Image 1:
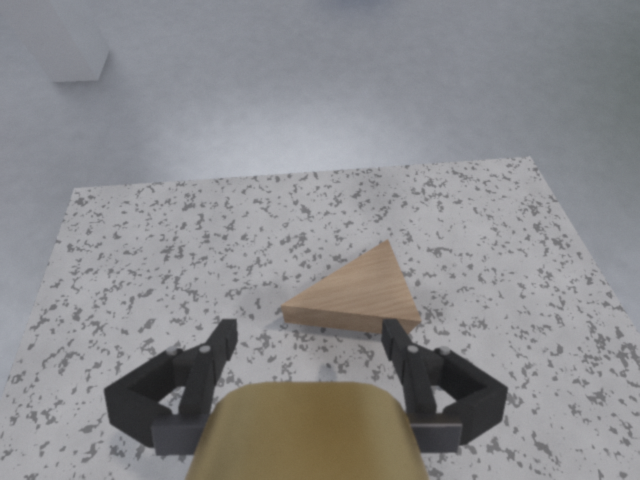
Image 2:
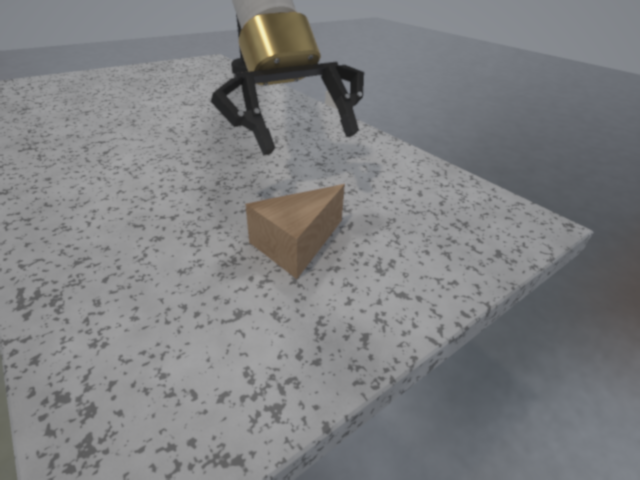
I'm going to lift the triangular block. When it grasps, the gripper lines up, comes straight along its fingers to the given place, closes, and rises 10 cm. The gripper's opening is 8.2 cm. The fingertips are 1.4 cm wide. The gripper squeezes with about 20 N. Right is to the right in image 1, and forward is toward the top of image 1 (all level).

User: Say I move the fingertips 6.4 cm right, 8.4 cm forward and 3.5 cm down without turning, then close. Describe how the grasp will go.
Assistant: It slips out of the fingers as they lift.

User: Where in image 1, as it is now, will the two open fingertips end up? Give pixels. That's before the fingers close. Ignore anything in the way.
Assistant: (340, 235) and (442, 236)

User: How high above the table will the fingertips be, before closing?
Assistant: 4.5 cm

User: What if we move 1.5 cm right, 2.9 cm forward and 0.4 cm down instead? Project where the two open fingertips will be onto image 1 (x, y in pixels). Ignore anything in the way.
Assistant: (269, 285) and (399, 286)

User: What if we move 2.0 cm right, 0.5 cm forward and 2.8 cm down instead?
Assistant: (278, 333) and (403, 333)
